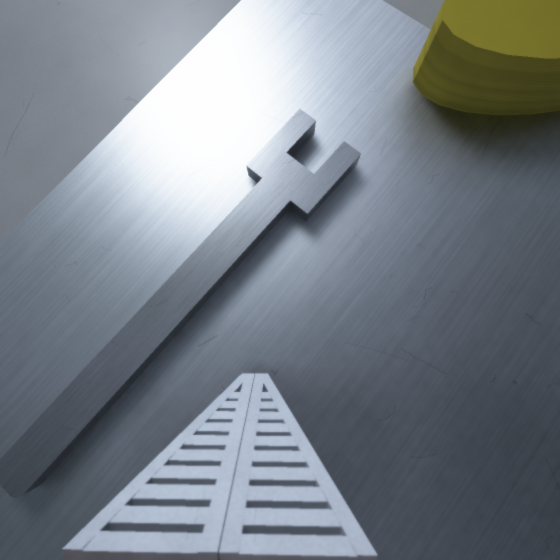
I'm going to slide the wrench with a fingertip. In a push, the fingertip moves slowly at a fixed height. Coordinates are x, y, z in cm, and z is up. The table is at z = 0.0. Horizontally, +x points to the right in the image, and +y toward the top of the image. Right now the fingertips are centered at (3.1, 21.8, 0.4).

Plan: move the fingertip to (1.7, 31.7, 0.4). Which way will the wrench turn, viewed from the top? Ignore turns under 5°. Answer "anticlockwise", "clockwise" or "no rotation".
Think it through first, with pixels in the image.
The push goes from (255, 396) to (221, 125).
In the image, it goes mostly up.
The center of mass is at (199, 277).
The push's line passes right of the center of mass.
Pushing up, right of the center of mass, turns it counterclockwise.
Answer: anticlockwise
